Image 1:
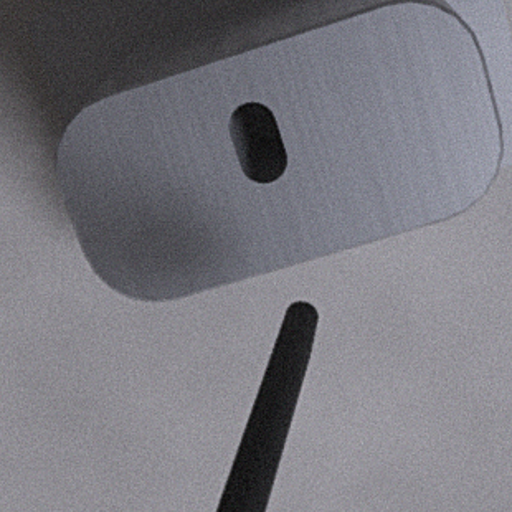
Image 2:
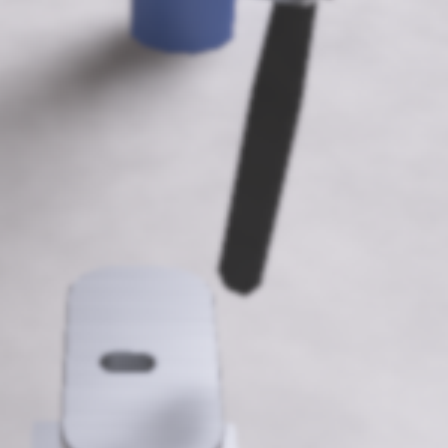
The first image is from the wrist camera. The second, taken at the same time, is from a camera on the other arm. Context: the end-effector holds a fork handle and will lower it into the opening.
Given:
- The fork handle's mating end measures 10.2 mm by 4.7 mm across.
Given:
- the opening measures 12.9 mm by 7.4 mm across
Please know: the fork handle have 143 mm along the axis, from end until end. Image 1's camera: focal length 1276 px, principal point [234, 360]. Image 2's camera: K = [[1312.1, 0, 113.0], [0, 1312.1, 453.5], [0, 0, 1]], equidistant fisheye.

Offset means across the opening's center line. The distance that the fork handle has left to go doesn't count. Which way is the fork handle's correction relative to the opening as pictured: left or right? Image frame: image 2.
Left
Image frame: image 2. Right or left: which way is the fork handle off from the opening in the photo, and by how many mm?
Right, 22.5 mm
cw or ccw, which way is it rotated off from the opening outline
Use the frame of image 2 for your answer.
cw
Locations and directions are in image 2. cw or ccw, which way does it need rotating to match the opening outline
ccw
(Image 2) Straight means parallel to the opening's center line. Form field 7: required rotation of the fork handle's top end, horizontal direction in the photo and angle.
Left, 4°
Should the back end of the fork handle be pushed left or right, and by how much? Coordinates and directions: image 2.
Left, 4°
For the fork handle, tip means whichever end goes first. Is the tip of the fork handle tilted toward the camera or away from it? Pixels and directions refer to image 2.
away
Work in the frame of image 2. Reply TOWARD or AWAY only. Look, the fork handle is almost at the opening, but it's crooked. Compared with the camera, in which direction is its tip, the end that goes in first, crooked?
AWAY
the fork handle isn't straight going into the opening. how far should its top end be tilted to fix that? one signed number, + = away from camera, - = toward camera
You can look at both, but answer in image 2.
+8°
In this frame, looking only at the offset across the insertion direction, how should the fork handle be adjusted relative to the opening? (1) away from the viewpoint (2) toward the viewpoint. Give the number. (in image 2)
2
